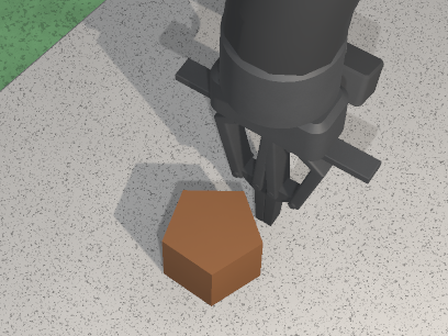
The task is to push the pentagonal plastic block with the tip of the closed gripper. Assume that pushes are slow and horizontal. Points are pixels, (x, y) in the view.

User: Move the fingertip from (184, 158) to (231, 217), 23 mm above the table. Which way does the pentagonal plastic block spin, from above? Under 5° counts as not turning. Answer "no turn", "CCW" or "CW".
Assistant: CW
